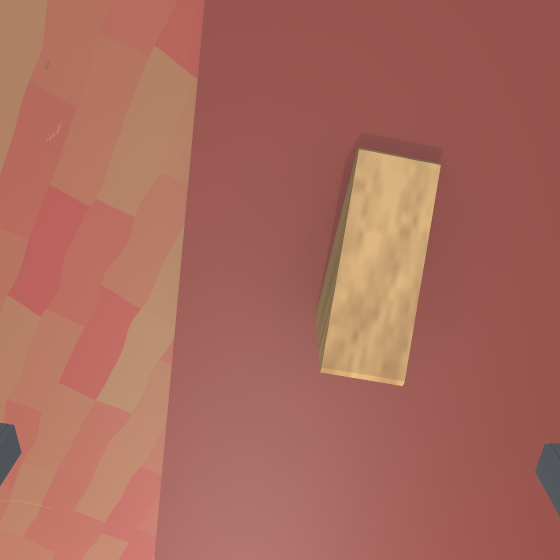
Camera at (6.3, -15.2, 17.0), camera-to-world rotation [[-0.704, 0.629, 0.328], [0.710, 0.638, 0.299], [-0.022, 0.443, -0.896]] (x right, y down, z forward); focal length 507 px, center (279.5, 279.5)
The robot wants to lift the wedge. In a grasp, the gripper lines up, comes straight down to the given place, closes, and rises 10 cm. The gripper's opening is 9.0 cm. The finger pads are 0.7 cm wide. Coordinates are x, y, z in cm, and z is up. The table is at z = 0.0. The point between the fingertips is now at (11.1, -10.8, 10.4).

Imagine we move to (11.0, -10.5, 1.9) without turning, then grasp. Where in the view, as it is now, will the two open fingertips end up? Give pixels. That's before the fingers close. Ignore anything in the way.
(154, 252) and (430, 261)

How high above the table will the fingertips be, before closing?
1.9 cm

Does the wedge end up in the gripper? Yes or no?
No
